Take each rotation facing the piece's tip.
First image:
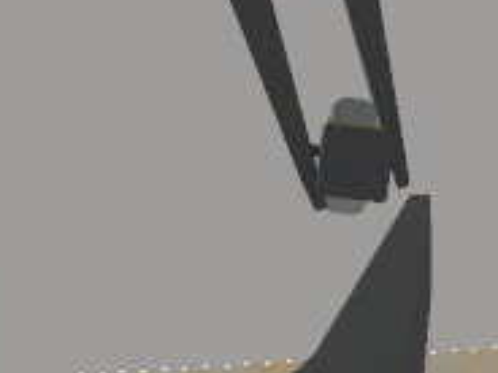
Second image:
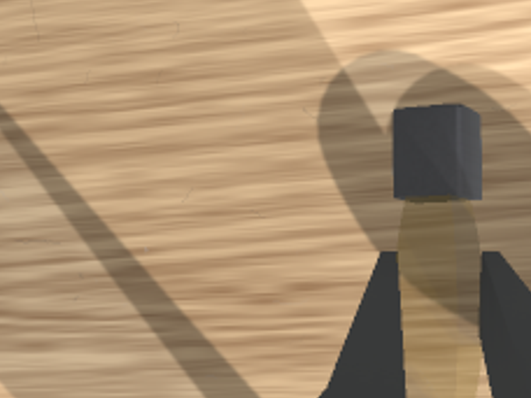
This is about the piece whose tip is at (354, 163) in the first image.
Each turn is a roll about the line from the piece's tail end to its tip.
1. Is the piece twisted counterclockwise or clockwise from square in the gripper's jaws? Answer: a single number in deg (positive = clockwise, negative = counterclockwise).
22
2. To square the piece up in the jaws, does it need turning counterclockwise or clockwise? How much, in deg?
counterclockwise, 22 degrees
